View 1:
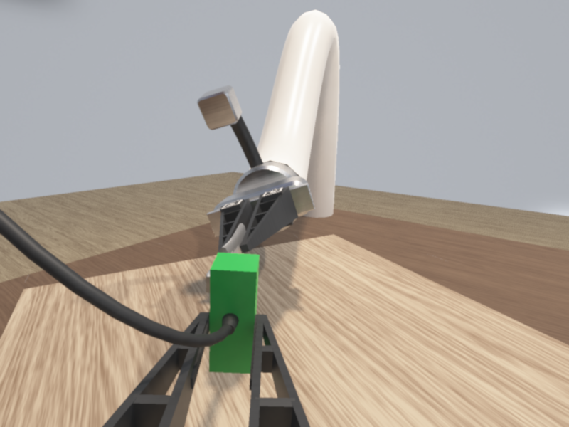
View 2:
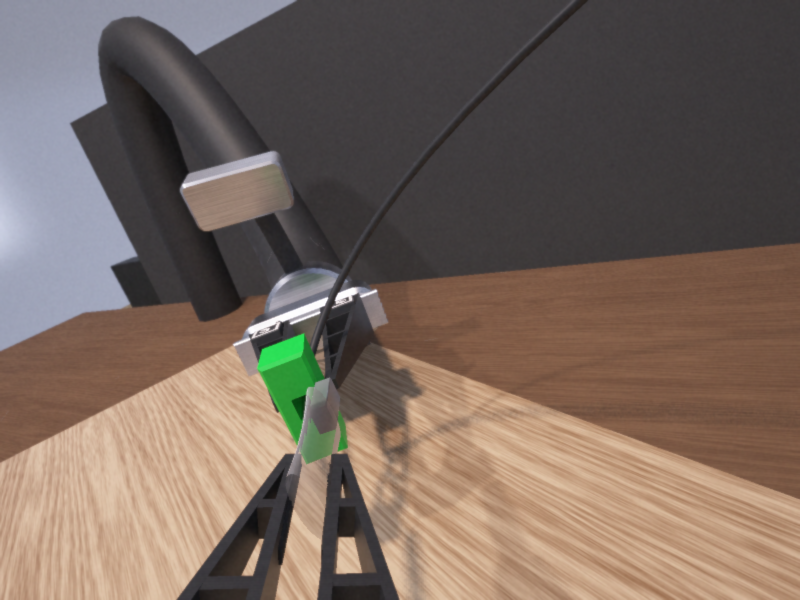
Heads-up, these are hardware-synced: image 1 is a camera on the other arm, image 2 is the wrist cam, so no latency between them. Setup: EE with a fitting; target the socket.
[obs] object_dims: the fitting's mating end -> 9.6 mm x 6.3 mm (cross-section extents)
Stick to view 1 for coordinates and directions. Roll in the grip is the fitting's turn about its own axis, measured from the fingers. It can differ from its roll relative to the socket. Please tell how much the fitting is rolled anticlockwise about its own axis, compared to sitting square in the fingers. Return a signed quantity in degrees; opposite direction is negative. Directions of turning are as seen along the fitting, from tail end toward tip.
23
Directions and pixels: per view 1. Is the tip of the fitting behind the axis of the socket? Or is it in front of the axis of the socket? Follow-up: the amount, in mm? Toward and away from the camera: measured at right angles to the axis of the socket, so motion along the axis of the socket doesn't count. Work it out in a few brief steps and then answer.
View 1: tip at [211, 285], socket at [236, 296]
View 2: tip at [328, 388], socket at [304, 407]
Let g be the gap along the axis, d the offset away from view 1's camera, and s the offset to the right in view 1
s ≈ -11.9 mm
In view 1 it looks 2.5 mm out along the axis: 0.51 g - 0.86 d - 0.07 s = 2.5
In view 2 it looks -6.9 mm out along the axis: 0.52 g + 0.66 d + 0.54 s = -6.9
Solving: g = 0.9 mm, d = -1.4 mm
Final answer: 1.4 mm in front
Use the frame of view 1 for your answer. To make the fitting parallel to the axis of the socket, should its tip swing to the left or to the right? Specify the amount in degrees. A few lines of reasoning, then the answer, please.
Tip at [211, 285]
50 mm back along its center line: [238, 245]
If it were straight, that would be at [228, 245]
The difference has a component of 8.9 px to the right
At about 1.68 px/mm, that's 8.9 / 1.68 = 5.3 mm
Its tail end leans asin(5.3 / 50) = 6° that way, so its tip points to the left
Final answer: 6 degrees right
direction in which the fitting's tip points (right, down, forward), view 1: [-0.09, 0.26, -0.96]
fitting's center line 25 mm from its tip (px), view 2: [321, 430]
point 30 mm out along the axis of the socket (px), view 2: [302, 459]
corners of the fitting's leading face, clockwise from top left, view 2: [316, 382], [330, 377], [338, 395], [325, 399]
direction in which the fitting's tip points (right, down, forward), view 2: [-0.07, -0.34, 0.94]
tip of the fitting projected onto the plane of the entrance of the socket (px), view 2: [327, 387]
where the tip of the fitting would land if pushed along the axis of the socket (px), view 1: [211, 286]
